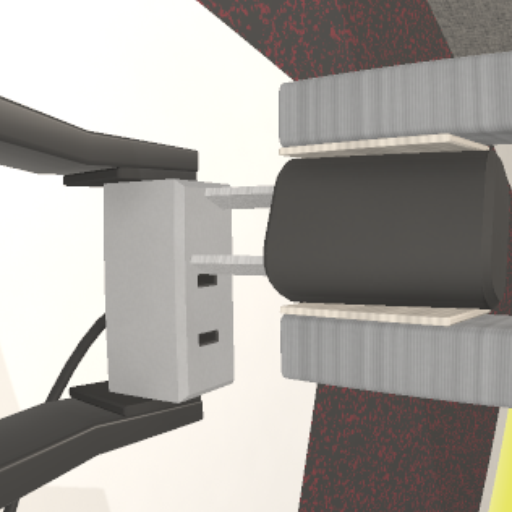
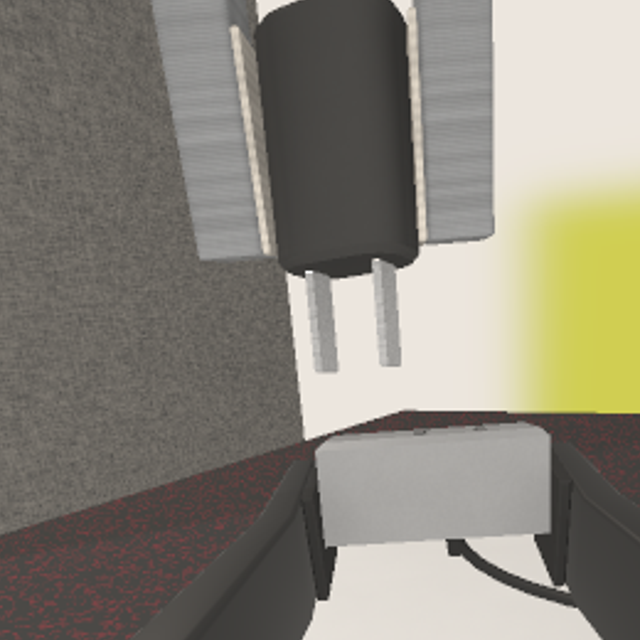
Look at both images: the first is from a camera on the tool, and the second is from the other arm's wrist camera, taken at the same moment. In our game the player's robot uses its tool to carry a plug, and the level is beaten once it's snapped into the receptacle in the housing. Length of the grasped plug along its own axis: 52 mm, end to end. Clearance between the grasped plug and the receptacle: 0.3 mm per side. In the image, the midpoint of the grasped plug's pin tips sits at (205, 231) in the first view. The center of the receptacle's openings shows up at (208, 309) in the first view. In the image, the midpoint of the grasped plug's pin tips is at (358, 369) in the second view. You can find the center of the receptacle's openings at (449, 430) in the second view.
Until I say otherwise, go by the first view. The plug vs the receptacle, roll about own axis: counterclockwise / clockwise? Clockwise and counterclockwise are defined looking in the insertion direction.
clockwise
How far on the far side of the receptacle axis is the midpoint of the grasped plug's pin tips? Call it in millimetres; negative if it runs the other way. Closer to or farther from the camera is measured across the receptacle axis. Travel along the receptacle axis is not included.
-21.0
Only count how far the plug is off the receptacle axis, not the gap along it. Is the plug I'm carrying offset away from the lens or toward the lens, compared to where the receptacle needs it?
It's offset toward the lens.
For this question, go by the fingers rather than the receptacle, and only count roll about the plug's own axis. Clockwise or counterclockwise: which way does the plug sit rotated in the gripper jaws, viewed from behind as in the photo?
Clockwise
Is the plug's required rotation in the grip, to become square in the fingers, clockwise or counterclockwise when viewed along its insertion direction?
Counterclockwise
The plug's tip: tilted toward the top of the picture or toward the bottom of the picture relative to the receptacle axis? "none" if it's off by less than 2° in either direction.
none
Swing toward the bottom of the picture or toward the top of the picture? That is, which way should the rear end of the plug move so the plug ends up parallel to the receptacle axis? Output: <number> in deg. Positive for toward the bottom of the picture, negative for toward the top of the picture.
0.1
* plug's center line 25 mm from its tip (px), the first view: (333, 230)
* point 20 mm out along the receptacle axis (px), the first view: (289, 313)
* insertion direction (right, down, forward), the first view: [-0.90, -0.01, 0.43]
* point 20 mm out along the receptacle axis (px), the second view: (445, 332)
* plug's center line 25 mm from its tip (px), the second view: (345, 215)
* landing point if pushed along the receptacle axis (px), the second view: (364, 444)
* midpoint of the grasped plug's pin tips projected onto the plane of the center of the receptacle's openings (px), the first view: (149, 232)
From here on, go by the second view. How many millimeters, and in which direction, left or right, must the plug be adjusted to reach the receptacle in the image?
17.0 mm, right
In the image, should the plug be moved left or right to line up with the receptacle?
Right
